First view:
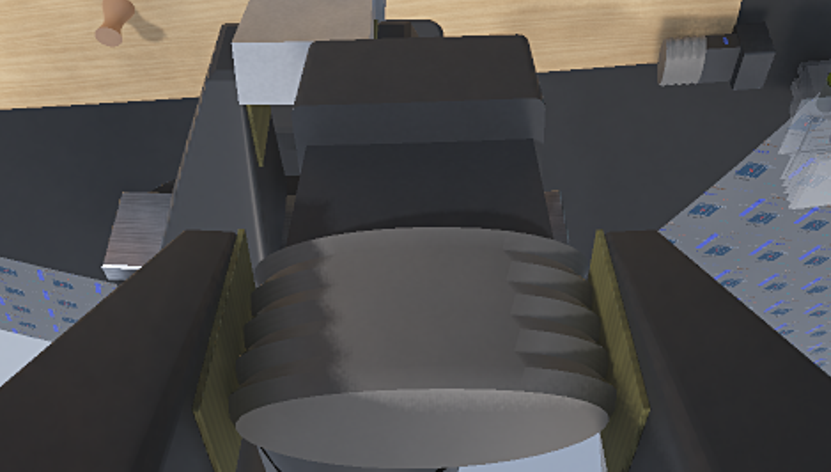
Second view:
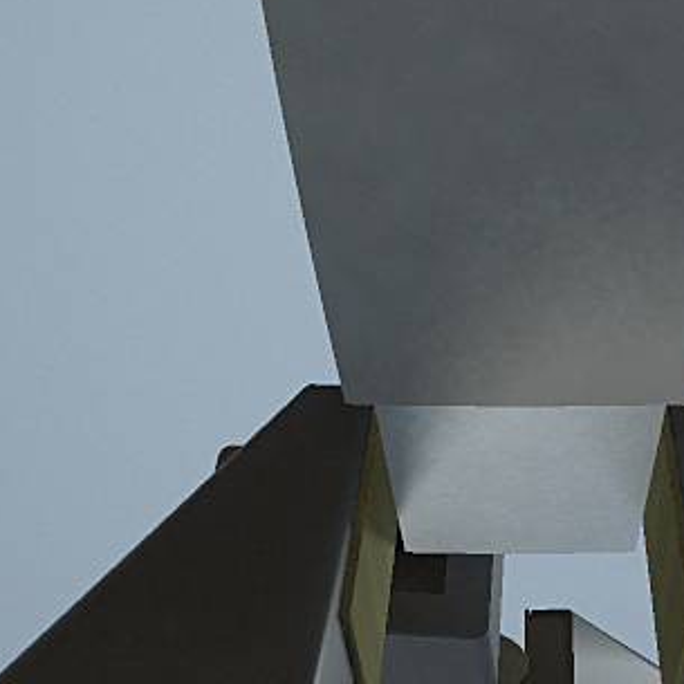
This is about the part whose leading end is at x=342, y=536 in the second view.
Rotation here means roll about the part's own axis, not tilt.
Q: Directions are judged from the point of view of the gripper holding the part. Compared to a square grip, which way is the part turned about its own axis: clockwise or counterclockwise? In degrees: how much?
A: Counterclockwise, 2.3°

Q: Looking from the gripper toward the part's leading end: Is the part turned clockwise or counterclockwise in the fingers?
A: Counterclockwise

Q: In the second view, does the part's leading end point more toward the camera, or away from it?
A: Toward

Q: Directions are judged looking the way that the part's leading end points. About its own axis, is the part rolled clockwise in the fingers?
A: No
